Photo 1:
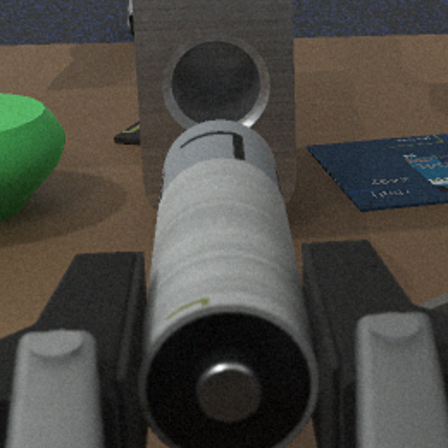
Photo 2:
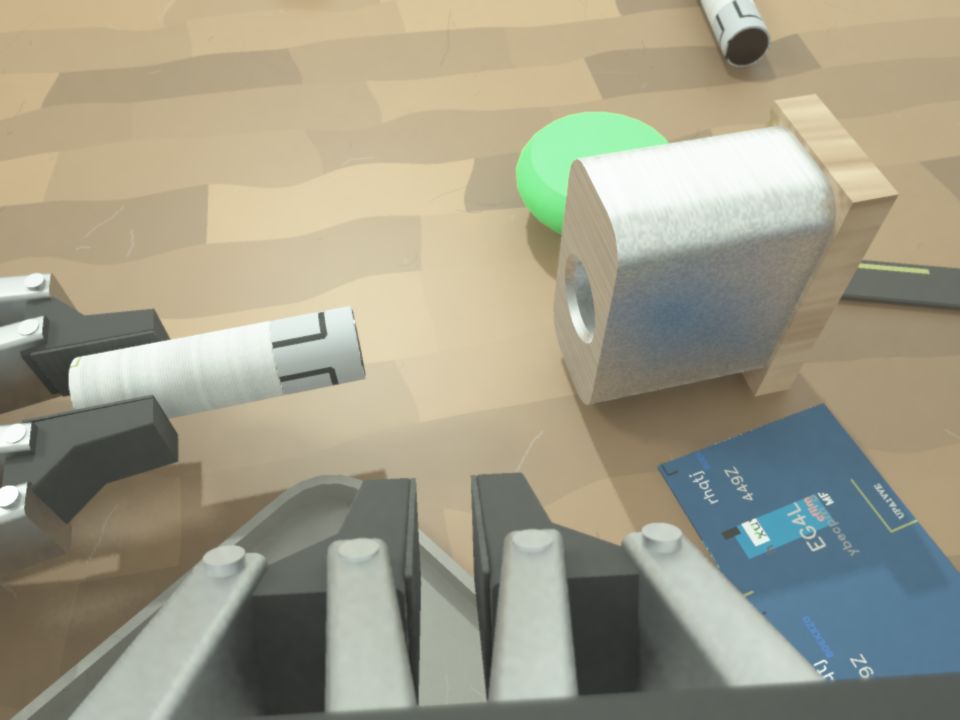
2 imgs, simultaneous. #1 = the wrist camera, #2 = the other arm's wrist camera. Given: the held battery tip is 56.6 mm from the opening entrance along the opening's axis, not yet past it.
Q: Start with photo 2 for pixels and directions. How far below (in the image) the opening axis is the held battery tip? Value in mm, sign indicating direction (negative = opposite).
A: 0.4
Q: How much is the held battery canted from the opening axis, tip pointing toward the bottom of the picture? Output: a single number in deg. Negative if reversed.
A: 0
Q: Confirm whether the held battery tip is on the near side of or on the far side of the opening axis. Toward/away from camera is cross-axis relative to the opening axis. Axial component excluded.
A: far side
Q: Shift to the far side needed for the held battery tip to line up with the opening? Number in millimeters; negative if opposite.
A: -0.8
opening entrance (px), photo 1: [216, 86]
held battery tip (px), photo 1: [220, 173]
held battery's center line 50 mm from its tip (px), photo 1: [226, 317]
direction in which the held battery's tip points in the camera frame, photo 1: [-0.06, -0.25, 0.97]
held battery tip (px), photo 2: [359, 342]
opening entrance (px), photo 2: [579, 298]
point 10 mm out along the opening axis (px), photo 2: [541, 306]
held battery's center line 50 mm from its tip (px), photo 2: [150, 383]
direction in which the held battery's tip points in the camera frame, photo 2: [0.97, -0.20, 0.13]
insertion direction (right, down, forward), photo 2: [0.97, -0.19, 0.14]
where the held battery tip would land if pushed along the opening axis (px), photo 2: [578, 300]
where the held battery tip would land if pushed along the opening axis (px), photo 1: [215, 90]
